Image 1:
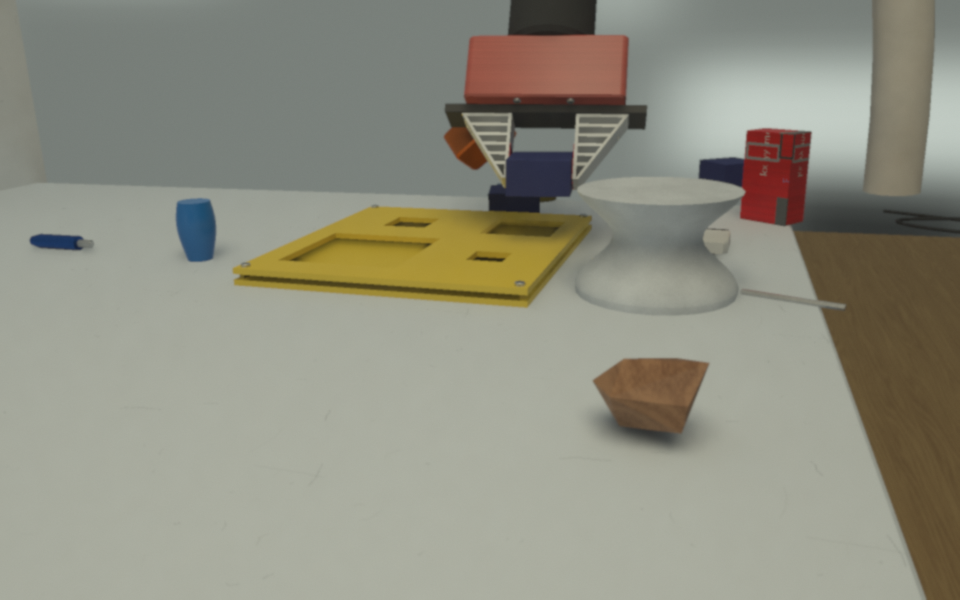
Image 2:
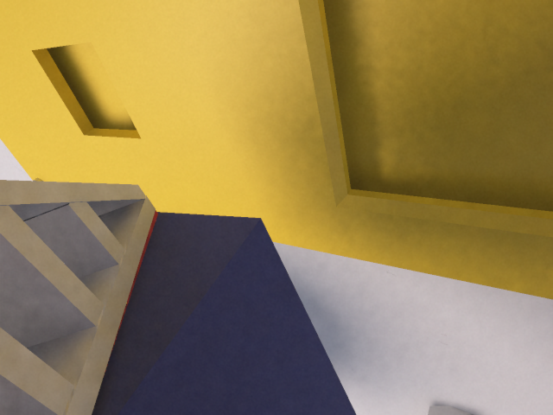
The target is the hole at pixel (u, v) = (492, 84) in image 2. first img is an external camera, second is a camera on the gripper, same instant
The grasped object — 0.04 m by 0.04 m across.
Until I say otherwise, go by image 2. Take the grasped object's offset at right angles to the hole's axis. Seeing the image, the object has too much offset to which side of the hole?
The left

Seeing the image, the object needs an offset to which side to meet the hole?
The right

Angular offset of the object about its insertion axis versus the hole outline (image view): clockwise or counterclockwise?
counterclockwise

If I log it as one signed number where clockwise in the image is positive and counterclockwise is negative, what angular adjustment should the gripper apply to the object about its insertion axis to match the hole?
7.5°

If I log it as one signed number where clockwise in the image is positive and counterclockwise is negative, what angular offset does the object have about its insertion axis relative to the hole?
-7.5°

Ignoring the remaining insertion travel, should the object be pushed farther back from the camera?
No.

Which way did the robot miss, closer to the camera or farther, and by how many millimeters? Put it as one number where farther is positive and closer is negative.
+33.6 mm
